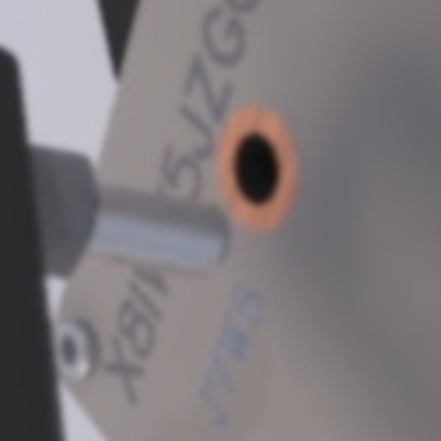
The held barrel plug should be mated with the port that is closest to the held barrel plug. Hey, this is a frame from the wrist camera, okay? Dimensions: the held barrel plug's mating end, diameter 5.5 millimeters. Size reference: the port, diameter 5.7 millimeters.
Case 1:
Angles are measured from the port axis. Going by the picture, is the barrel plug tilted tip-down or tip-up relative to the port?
tip-down
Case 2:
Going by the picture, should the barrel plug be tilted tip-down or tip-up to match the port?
tip-up
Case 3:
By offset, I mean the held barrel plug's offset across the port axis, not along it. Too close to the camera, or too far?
Too close.
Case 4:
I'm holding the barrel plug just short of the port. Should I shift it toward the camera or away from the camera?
I should shift it away from the camera.
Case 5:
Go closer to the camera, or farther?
Farther.
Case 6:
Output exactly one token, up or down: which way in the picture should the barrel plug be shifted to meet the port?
up
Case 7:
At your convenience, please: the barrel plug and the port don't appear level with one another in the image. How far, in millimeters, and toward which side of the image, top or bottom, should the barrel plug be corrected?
Toward the top, 5.2 mm
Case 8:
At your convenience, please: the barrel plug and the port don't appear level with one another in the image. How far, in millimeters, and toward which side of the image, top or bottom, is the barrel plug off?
Toward the bottom, 5.2 mm
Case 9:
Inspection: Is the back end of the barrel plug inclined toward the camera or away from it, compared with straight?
The back end is inclined 13° away from the camera.
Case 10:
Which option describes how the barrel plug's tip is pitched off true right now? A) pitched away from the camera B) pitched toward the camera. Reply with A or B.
B
